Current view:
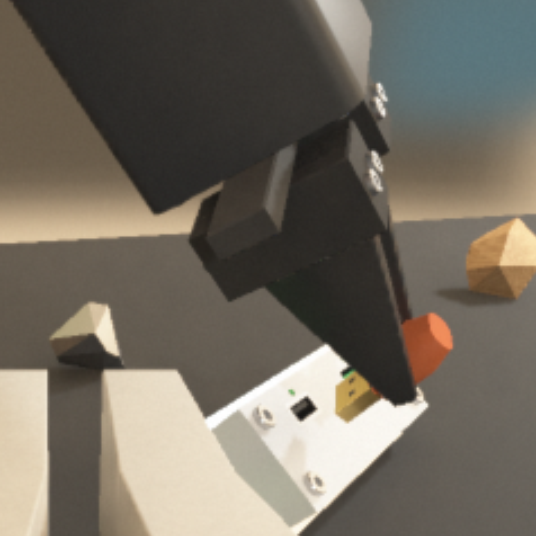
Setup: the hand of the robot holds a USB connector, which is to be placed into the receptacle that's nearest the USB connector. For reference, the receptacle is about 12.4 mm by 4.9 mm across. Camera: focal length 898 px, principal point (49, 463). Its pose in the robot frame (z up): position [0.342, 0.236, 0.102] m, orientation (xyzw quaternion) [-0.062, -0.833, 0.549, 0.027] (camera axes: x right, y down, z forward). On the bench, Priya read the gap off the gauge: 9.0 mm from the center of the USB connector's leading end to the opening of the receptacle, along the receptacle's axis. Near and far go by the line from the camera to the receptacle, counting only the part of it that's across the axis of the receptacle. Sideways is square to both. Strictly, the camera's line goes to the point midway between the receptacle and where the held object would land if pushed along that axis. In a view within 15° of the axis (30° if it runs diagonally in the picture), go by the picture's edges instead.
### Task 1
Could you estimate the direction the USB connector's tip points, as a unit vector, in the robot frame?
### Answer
[0.50, -0.47, -0.73]

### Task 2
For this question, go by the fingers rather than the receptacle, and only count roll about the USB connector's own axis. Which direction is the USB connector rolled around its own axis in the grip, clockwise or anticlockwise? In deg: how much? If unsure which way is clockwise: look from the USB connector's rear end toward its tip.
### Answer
anticlockwise, 1°

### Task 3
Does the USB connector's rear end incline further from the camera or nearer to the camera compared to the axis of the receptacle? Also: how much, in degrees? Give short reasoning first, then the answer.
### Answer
If it were straight, the USB connector would be seen about 64° from end-on
It's seen about 64° from end-on
Its rear end leans 64 - 64 = 0°
Answer: 0°

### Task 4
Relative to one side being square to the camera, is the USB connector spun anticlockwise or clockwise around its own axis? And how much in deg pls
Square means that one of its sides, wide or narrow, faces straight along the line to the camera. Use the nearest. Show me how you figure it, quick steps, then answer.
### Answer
Across its tip, its midline runs from (334, 399) to (347, 409)
Square to the camera, that would run from (335, 397) to (346, 411)
So it's rolled about 29° anticlockwise
Answer: anticlockwise, 29°

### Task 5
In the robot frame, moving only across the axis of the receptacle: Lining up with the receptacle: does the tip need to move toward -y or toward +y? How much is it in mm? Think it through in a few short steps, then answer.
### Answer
Move toward the bottom of the picture ≈ -4.7 mm, along [-0.50, 0.50, -0.71]
Move further from the camera ≈ 0.2 mm, along [-0.71, -0.71, -0.01]
y: -4.7 × 0.5 + 0.2 × -0.71 = -2.5 mm
Answer: -y, 2.5 mm

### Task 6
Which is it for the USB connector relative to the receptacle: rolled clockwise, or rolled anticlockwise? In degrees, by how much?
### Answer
anticlockwise, 28°
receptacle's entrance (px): (303, 408)
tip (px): (341, 404)
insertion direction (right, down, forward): [-0.55, 0.49, 0.68]
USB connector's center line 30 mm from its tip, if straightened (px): (440, 334)
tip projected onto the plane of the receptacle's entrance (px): (314, 423)
